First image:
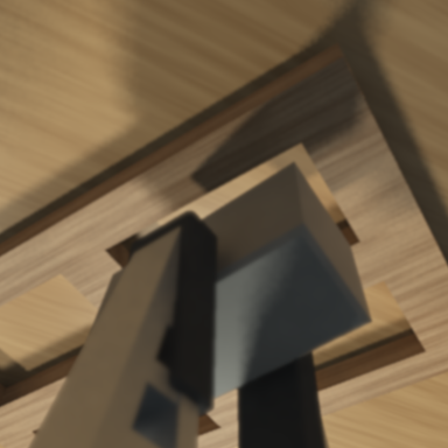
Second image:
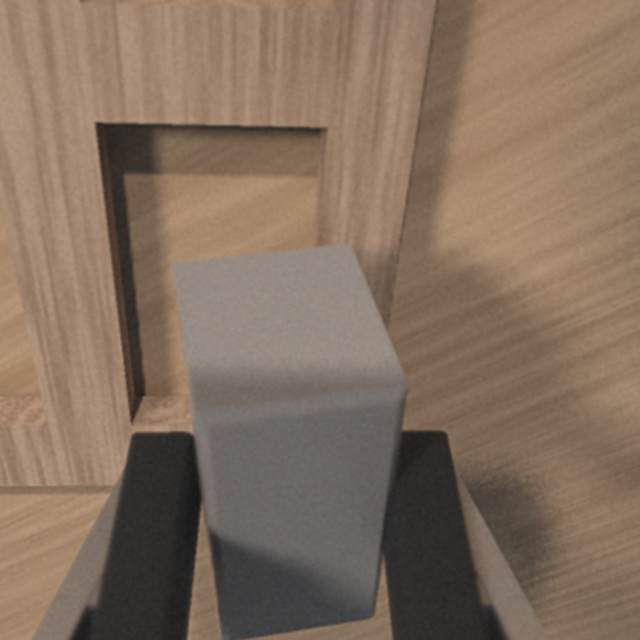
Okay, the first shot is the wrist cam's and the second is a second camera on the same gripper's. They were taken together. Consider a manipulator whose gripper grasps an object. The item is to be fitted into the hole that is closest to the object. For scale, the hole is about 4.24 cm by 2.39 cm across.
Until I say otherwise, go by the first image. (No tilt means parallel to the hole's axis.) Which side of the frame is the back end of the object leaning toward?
Left

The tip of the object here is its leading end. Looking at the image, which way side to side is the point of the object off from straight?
Right

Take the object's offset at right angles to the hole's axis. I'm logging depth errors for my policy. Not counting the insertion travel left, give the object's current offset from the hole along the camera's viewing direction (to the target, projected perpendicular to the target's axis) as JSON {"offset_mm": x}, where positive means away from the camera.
{"offset_mm": -6.5}

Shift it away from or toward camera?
Away

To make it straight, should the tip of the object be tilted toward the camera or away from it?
The tip should be tilted 8° toward the camera.

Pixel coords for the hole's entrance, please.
[231, 246]

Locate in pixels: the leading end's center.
[229, 258]

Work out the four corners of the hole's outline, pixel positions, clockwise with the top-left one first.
[104, 250], [301, 143], [360, 241], [176, 326]

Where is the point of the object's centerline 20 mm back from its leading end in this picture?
[223, 330]

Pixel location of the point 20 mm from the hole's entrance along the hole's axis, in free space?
[230, 319]

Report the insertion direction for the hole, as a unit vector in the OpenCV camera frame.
[0.01, -0.64, 0.77]

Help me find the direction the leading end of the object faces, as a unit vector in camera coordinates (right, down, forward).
[0.04, -0.53, 0.85]

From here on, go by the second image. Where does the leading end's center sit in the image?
[265, 382]

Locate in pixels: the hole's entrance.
[215, 297]

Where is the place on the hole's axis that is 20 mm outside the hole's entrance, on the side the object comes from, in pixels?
[213, 407]

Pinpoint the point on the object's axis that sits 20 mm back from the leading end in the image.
[298, 521]

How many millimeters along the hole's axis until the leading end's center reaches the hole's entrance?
12.2 mm

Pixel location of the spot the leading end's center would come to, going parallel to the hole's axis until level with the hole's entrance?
[262, 319]

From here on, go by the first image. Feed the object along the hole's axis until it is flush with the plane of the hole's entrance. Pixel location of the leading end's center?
[229, 217]
